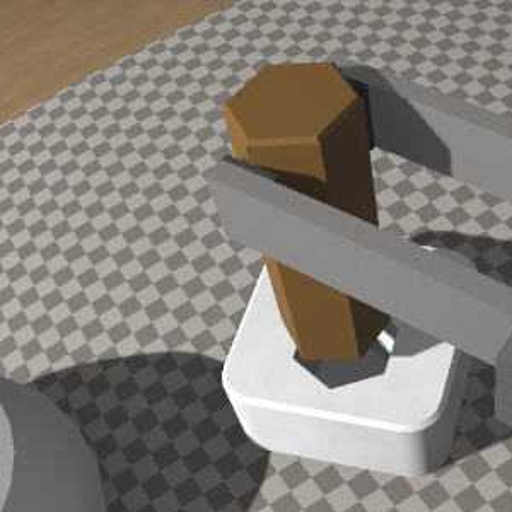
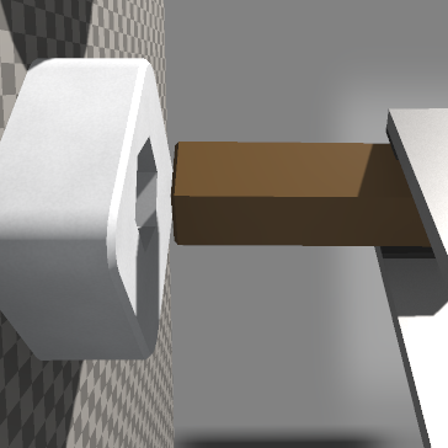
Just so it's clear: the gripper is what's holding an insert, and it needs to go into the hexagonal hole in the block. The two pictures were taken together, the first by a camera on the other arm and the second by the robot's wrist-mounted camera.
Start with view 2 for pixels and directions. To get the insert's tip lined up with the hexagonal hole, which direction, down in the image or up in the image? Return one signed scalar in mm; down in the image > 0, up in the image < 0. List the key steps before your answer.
Tip at (178, 190), hexagonal hole at (147, 193)
Gap along the axis ≈ 8.9 mm
Pushed straight in, it lands at (148, 190)
Its miss has a component of 2.8 px up in the image
Scale that way ≈ 3.32 px/mm
Offset = 2.8 / 3.32 = 0.8 mm
So: 0.8
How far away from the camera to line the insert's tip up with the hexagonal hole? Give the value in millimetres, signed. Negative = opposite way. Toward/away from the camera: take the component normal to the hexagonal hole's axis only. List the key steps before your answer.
View 2: tip at (178, 190), hexagonal hole at (147, 193)
View 1: tip at (336, 322), hexagonal hole at (345, 342)
Let g be the gap along the axis, d the offset away from view 2's camera, and s the offset downward in view 2
s ≈ -0.8 mm
In view 2 it looks 9.2 mm out along the axis: 0.98 g + 0.19 d = 9.2
In view 1 it looks 6.9 mm out along the axis: 0.56 g + 0.81 d + 0.15 s = 6.9
Solving: g = 8.9 mm, d = 2.5 mm
So: -2.5
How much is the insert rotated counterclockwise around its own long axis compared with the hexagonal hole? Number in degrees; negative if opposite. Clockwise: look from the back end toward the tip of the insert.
-19
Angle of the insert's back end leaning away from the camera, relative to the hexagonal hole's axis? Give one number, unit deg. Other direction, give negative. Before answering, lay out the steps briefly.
If it were straight, the insert would be seen about 82° from end-on
It's seen about 83° from end-on
Its back end leans 83 - 82 = 1° farther from the camera, so its tip points closer to the camera
So: 1
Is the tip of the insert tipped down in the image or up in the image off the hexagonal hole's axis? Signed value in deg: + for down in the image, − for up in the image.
-1
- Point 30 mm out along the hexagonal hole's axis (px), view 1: (333, 287)
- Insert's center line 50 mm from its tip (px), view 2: (342, 192)
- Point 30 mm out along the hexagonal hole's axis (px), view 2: (247, 193)
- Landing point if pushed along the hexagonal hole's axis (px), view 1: (340, 338)
